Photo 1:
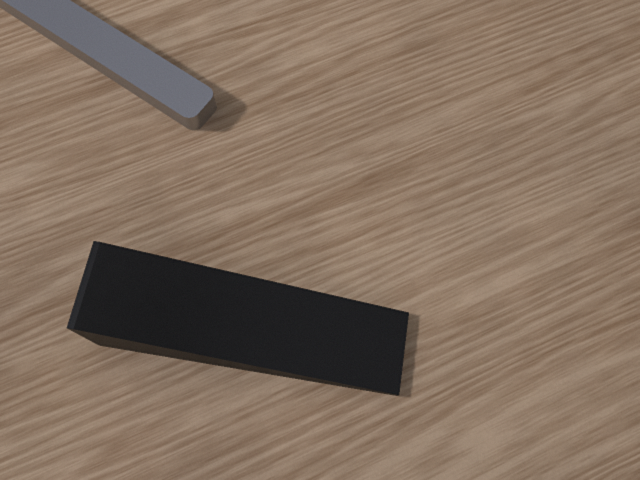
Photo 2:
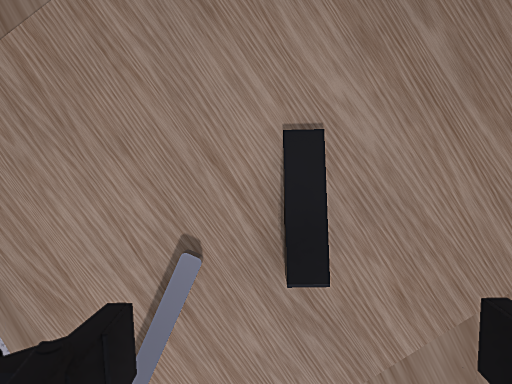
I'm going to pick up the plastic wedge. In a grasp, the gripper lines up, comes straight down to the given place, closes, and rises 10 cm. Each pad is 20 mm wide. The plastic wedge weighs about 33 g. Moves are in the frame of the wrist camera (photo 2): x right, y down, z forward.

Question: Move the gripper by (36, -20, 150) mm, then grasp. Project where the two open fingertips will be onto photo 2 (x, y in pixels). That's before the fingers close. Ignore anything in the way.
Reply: (262, 220) and (403, 218)

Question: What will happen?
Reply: It's held firmly, and lifts cleanly.
